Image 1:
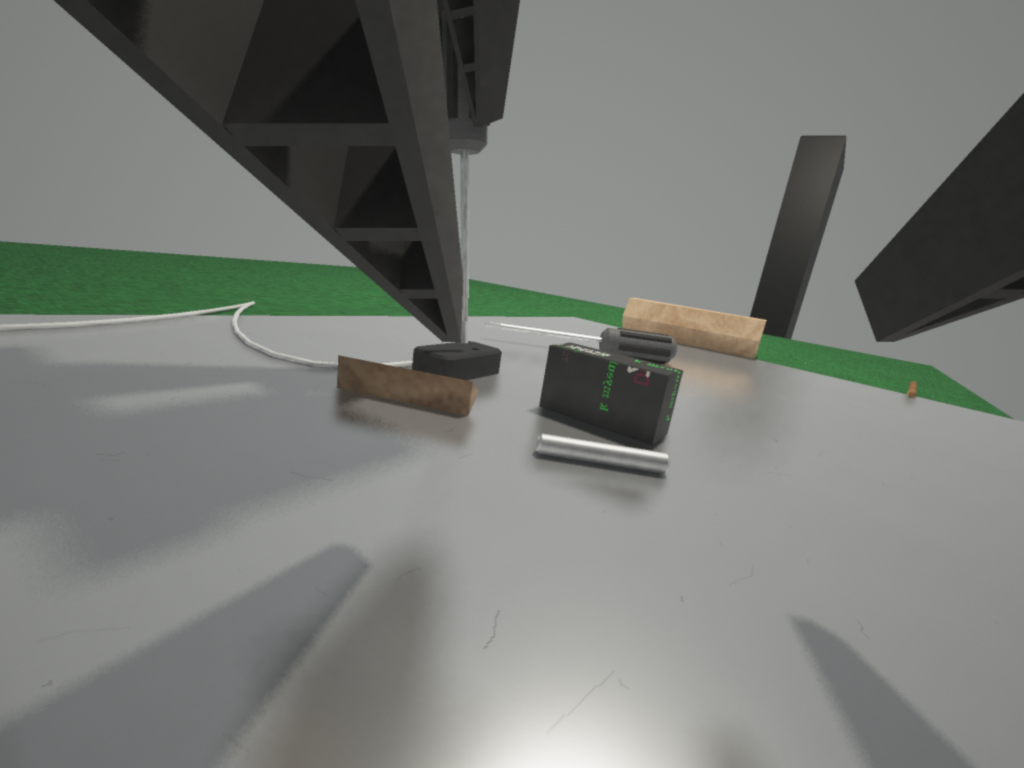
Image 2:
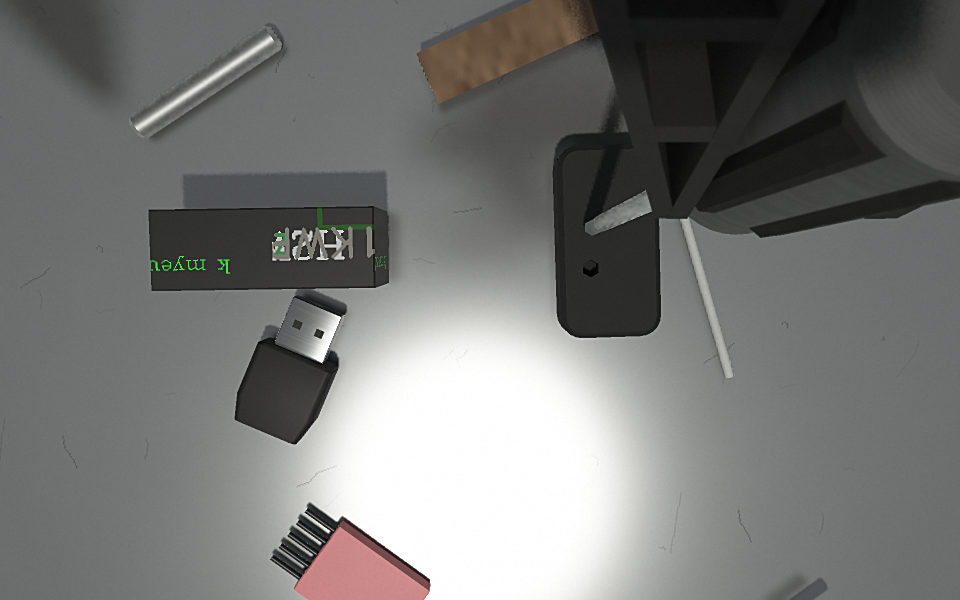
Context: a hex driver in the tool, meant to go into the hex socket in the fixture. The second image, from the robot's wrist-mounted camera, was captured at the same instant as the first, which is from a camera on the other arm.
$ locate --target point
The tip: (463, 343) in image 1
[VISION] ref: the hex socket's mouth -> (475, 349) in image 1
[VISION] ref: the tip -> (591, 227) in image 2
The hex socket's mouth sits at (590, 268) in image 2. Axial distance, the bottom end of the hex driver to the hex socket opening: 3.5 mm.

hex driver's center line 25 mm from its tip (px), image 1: (464, 285)
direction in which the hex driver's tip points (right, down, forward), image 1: [-0.03, 0.96, 0.28]
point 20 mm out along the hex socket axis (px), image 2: (603, 270)
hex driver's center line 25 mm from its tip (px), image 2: (620, 214)
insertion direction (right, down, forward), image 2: [0.01, -0.06, 1.00]
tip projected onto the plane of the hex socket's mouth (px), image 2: (589, 228)
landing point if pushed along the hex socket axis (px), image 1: (463, 350)
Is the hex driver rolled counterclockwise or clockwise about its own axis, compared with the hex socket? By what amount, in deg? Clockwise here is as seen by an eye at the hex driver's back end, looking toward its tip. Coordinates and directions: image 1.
2 deg clockwise
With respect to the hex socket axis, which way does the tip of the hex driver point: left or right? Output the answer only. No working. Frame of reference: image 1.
right
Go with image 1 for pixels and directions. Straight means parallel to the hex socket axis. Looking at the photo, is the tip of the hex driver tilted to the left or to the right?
To the right.
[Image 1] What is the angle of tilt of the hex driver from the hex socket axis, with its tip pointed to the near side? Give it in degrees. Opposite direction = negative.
0
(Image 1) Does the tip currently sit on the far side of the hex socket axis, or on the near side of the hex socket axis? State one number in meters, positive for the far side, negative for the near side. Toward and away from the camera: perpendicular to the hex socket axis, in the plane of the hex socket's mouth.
-0.0070
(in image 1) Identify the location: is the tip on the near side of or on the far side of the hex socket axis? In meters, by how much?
0.0070 m to the near side
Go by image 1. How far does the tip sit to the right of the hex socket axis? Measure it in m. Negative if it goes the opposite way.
-0.0054
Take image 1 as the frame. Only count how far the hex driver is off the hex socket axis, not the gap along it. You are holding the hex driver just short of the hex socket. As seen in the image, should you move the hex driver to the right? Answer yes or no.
Yes
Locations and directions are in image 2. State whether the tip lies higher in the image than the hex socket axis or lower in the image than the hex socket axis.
higher
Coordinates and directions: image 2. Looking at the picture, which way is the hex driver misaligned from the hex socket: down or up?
Up
